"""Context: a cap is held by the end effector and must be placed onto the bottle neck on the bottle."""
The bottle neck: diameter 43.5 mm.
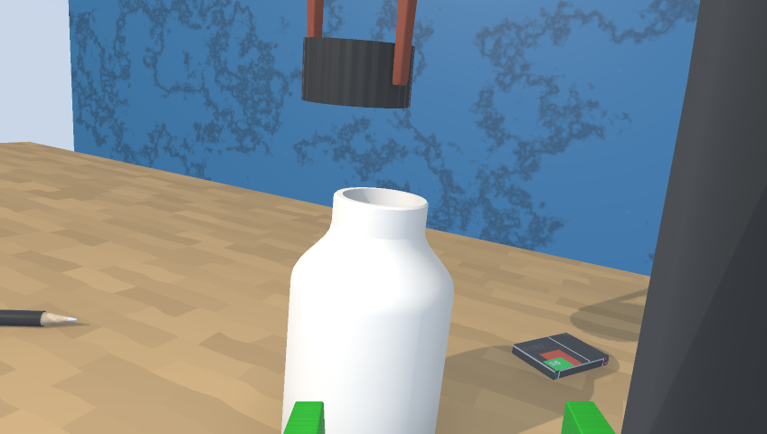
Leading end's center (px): (356, 103)
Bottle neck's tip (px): (381, 196)
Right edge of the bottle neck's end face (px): (426, 200)
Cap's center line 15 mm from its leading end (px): (357, 70)
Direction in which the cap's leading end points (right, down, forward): [-0.07, 0.96, 0.26]
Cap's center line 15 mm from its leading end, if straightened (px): (358, 70)
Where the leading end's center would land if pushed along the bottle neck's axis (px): (348, 186)

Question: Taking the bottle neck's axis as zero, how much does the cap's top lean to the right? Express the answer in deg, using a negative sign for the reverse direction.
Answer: -1

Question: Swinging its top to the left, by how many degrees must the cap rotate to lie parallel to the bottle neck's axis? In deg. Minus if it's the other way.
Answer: -1

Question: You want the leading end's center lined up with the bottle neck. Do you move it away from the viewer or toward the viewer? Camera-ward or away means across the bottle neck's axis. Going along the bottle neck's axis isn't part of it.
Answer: Toward

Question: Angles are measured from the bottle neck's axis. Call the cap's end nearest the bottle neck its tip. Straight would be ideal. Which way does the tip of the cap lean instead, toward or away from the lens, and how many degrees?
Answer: Away from the lens, 2°

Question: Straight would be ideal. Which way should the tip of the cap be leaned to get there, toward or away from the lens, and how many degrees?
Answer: Toward the lens, 2°
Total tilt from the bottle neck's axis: 2°
